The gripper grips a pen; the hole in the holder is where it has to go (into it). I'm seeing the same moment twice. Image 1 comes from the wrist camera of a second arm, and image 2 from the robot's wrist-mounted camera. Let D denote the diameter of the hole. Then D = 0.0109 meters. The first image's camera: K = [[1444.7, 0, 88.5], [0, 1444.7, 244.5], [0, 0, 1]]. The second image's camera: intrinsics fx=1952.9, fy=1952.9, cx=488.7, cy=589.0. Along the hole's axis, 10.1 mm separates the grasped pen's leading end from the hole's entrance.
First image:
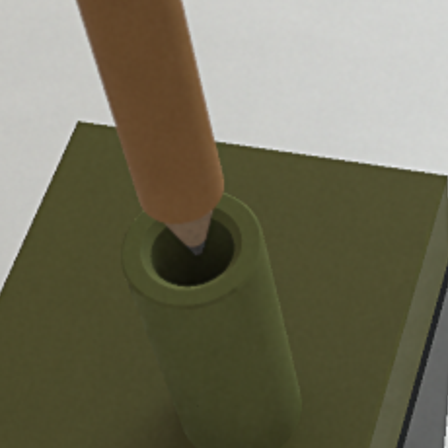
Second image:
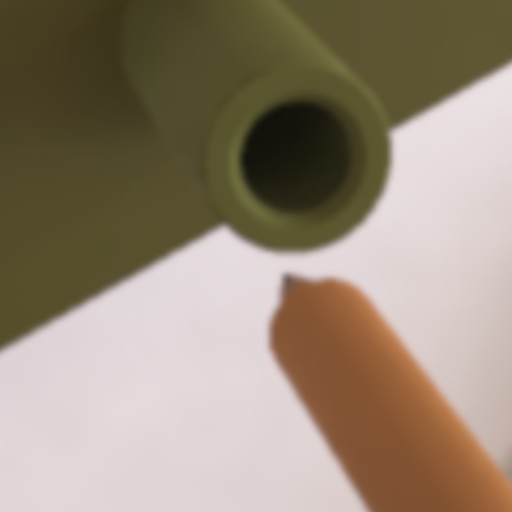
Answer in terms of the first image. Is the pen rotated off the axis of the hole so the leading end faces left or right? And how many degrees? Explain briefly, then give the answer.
Leading end at [197, 250]
30 mm back along its center line: [152, 86]
If it were straight, that would be at [148, 86]
The difference has a component of 4.5 px right
At about 9.85 px/mm, that's 4.5 / 9.85 = 0.5 mm
Its back end leans asin(0.5 / 30) = 1° that way, so its leading end points left
So: Left, 1°

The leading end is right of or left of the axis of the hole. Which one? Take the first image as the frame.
Right

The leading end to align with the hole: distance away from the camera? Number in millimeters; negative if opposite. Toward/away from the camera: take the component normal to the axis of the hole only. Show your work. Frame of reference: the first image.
The first image: leading end at [197, 250], hole at [190, 246]
The second image: leading end at [286, 278], hole at [299, 161]
Let g be the gap along the axis, d the offset away from the first image's camera, and s the offset to the right in the first image
s ≈ 0.7 mm
In the first image it looks -0.8 mm out along the axis: 0.59 g + 0.81 d = -0.8
In the second image it looks -7.5 mm across the axis (right is positive): 0.93 d + 0.36 s = -7.5
Solving: g = 10.1 mm, d = -8.3 mm
So: 8.3
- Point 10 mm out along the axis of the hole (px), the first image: [176, 200]
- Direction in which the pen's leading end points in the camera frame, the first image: [0.21, 0.56, 0.80]
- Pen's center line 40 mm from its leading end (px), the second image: [421, 474]
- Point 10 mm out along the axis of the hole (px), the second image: [326, 195]
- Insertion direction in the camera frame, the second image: [-0.33, -0.48, 0.81]
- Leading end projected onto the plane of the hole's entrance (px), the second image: [261, 240]
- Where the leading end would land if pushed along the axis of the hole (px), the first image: [211, 296]

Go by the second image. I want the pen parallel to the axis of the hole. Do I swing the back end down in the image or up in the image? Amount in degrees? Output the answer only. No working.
Up, 1°
